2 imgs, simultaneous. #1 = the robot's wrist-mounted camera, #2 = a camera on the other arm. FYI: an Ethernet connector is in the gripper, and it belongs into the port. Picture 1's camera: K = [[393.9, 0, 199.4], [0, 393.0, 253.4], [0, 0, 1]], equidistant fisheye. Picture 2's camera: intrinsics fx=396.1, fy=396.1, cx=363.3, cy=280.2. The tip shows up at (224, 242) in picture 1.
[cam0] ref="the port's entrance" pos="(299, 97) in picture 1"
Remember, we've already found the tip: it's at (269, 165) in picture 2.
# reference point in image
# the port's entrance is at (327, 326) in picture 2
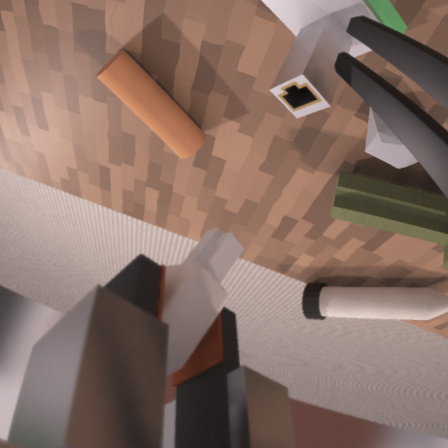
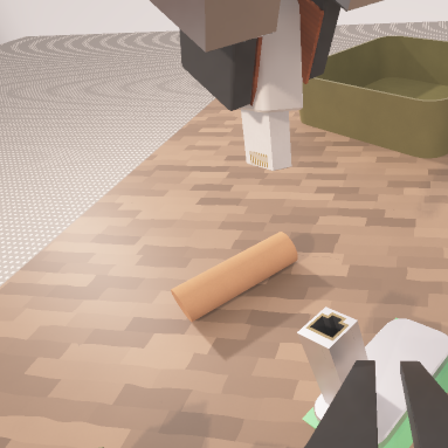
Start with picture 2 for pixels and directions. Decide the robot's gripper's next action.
Swing the Ethernet connector's back end 14.4 degrees to the left and 3.8 degrees toward the viewer, pivoting on its tip. Shift the Ethernet connector 1 mm to the right and 4 mm toward the viewer. Then push it straight in.
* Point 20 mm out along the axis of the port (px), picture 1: (282, 137)
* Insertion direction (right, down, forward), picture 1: [0.42, -0.86, 0.30]
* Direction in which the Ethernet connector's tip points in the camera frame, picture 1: [0.53, -0.70, 0.47]
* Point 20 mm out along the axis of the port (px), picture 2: (312, 284)
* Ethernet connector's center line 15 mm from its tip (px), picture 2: (264, 108)
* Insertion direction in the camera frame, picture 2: [0.19, 0.78, 0.59]
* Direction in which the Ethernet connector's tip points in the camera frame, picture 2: [-0.03, 0.87, 0.49]
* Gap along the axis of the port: 61 mm
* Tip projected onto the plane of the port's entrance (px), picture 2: (322, 321)
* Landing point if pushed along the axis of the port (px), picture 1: (290, 98)
